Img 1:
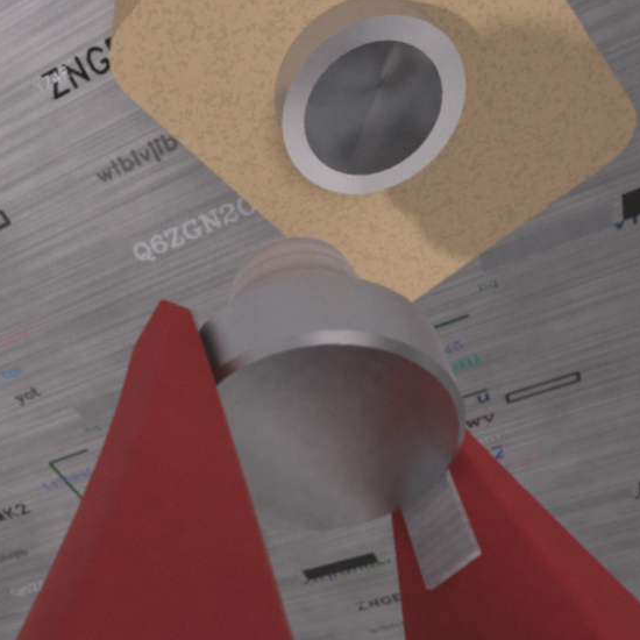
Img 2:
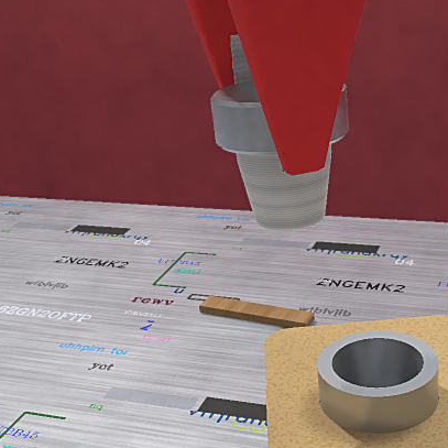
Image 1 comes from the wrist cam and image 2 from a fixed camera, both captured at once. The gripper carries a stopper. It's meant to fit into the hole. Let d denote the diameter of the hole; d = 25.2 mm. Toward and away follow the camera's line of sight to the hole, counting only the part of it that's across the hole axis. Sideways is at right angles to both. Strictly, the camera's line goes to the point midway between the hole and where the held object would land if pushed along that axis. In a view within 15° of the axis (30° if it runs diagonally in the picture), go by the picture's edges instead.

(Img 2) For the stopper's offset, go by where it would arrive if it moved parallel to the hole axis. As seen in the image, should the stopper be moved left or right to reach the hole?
Right
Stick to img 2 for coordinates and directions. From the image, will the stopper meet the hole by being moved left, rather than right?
No
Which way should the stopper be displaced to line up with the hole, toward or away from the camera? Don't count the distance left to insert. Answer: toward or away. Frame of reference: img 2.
toward
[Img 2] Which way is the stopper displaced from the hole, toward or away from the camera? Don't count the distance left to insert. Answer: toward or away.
away
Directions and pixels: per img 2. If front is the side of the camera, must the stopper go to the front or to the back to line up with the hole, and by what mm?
To the front, 6.3 mm.
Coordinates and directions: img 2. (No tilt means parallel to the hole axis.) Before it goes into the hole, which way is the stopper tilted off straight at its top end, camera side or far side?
Far side
